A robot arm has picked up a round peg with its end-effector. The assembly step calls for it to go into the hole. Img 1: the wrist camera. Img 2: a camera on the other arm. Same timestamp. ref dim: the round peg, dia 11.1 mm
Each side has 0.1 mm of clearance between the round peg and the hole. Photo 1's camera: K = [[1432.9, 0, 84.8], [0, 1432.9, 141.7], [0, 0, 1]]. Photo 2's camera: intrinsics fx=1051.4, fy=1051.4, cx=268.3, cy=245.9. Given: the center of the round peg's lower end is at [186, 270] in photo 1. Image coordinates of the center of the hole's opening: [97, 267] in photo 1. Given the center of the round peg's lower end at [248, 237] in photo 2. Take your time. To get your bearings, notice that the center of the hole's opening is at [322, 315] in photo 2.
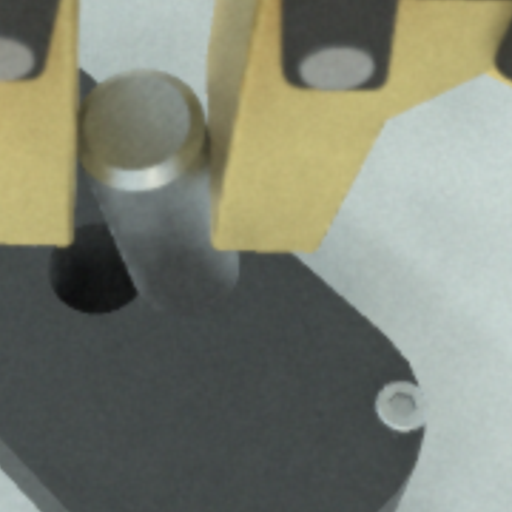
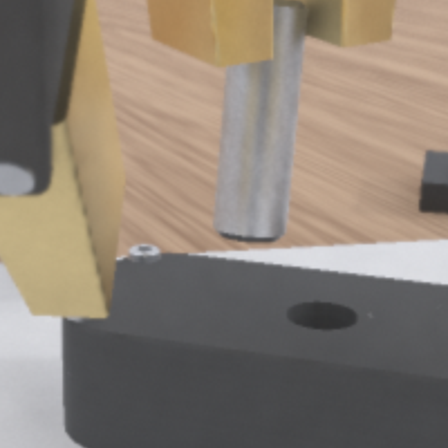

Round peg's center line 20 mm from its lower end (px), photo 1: [161, 194]
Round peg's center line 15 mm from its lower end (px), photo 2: [257, 137]
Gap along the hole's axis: 12 mm
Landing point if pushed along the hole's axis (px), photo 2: [246, 313]
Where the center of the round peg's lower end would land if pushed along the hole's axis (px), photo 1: [187, 316]

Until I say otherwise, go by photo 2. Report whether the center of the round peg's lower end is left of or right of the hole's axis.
Left

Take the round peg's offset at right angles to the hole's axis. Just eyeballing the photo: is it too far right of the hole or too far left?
It's too far left.

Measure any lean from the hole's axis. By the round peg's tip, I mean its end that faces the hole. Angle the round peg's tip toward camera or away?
away

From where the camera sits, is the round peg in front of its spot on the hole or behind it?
in front

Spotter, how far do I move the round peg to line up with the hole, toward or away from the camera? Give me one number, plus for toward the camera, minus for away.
-1 mm

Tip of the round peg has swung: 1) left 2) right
1

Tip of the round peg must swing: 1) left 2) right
2
